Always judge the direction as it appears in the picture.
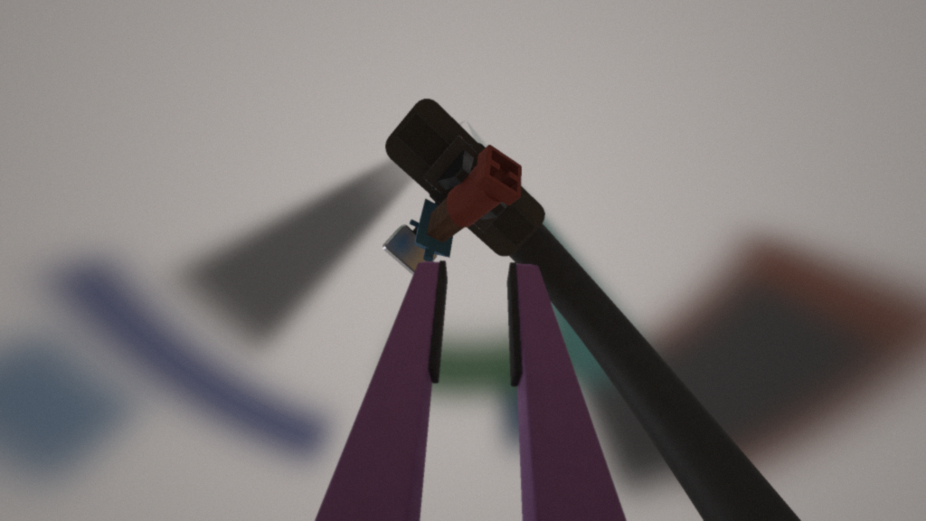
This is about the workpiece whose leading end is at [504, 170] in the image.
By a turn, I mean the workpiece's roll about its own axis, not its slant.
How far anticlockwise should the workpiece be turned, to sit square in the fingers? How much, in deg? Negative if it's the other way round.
-19
